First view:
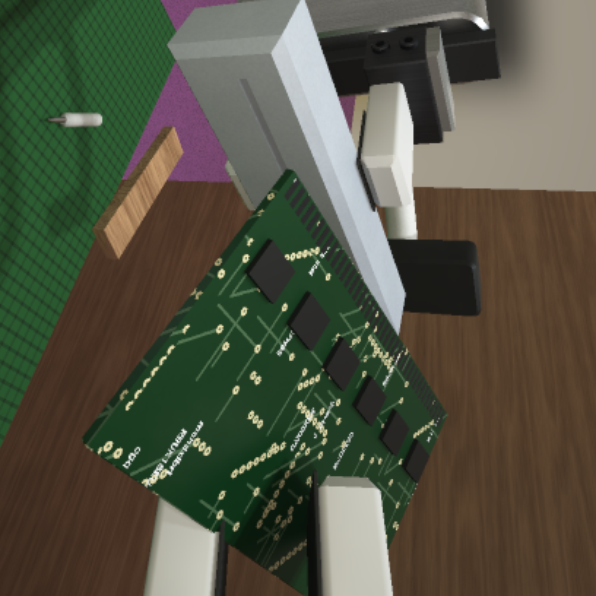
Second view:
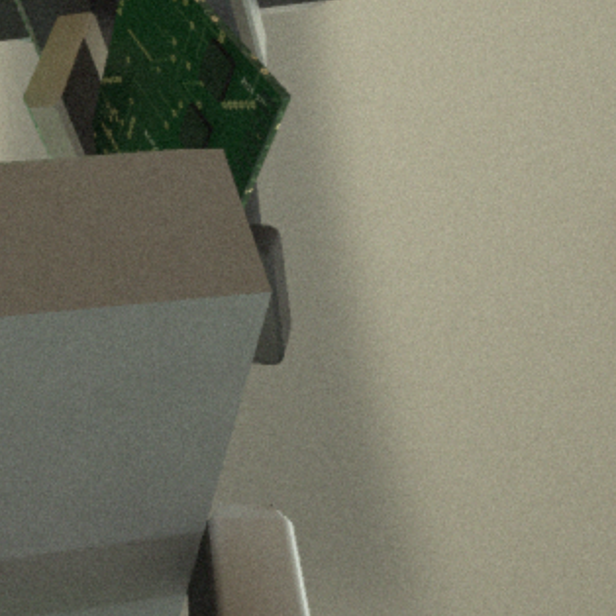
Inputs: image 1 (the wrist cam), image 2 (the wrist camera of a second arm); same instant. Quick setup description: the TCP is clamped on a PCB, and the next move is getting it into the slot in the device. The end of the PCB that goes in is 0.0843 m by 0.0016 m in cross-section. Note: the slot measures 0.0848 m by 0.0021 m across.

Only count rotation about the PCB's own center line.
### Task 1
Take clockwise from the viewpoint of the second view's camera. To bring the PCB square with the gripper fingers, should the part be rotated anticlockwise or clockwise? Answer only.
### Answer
anticlockwise

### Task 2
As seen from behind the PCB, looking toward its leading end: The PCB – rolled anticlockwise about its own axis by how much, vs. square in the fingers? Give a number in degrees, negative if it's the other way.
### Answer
33

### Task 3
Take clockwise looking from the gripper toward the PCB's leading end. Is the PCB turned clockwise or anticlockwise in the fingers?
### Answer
anticlockwise

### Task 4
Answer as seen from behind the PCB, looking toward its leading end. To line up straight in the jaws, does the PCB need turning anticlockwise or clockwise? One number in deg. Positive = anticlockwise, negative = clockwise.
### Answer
-33
